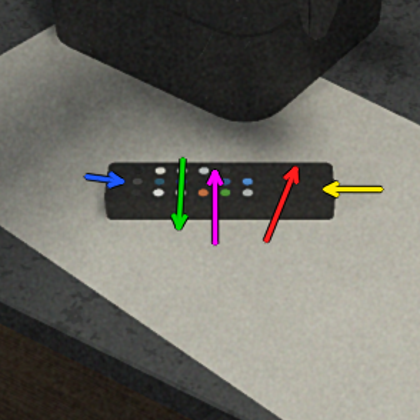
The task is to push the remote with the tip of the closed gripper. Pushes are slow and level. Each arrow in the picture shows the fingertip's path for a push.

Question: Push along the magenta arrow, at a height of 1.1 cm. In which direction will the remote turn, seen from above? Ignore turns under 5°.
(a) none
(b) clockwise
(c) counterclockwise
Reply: b
